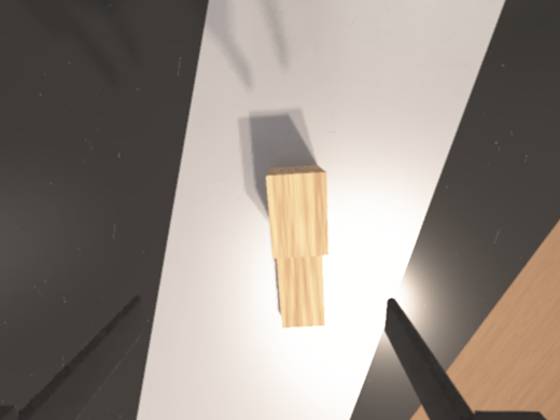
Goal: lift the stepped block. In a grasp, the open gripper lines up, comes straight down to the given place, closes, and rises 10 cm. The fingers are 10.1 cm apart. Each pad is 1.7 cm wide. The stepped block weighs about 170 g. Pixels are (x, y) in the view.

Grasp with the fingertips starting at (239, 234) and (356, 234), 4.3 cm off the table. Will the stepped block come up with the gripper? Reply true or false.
true
